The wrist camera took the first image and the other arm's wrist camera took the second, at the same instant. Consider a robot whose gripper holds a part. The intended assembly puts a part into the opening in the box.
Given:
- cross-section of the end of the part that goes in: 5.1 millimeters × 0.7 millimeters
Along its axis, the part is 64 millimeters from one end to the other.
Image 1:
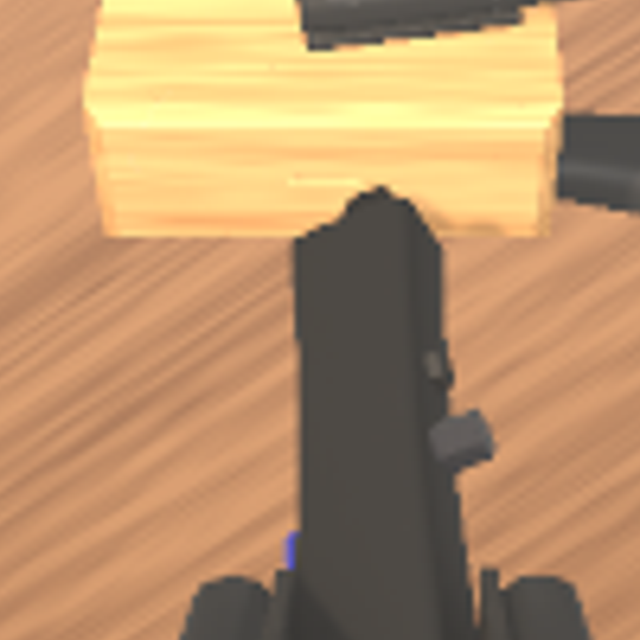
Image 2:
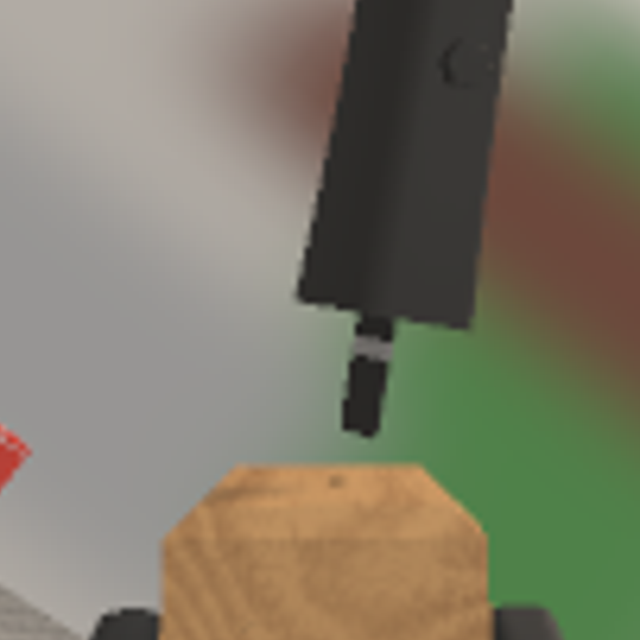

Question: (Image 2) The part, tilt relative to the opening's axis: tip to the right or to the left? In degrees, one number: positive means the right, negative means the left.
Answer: -10
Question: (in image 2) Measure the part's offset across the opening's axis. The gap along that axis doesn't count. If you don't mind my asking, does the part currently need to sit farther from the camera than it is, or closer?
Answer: farther
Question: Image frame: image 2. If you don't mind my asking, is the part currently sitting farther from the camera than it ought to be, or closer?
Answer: closer
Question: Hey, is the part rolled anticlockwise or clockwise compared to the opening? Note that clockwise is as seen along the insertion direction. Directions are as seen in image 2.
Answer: anticlockwise
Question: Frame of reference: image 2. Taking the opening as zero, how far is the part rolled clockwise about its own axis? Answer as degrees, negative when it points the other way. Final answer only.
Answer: -27
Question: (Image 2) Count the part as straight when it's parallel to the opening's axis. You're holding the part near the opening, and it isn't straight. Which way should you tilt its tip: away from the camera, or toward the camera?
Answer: toward
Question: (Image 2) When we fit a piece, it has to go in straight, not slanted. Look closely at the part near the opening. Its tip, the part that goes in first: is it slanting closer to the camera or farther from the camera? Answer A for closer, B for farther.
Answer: B
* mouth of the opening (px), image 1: (324, 180)
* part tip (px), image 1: (364, 194)
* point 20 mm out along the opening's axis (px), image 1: (315, 365)
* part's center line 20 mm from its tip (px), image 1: (372, 356)
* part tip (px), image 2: (361, 435)
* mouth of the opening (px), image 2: (334, 481)
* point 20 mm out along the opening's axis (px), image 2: (334, 182)
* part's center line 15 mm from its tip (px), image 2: (399, 206)
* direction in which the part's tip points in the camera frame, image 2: [-0.16, 0.98, -0.12]
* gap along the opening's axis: 3.1 mm
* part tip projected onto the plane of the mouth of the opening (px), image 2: (361, 485)
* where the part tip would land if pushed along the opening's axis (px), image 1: (365, 167)
